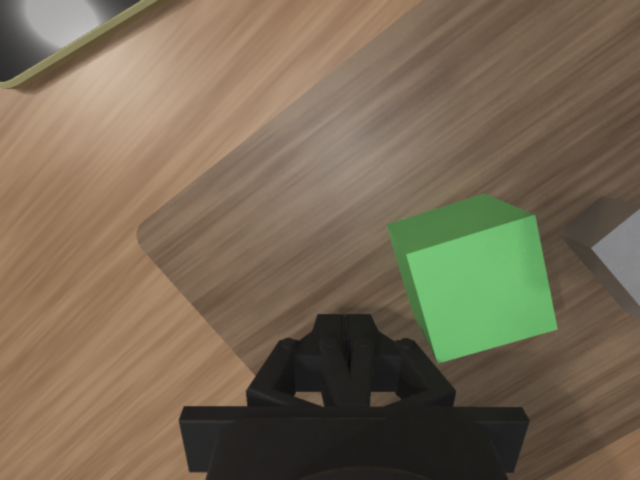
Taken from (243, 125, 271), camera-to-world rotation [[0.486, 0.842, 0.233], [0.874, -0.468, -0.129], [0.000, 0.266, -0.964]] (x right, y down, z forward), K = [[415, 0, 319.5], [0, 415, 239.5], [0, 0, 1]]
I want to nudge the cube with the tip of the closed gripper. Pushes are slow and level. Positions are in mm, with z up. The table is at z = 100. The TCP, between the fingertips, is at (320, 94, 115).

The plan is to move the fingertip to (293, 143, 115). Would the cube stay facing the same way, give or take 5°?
No

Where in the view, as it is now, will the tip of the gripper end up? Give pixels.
(423, 219)

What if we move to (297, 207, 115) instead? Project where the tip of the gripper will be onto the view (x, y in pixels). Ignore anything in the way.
(584, 145)

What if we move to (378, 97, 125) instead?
(416, 449)
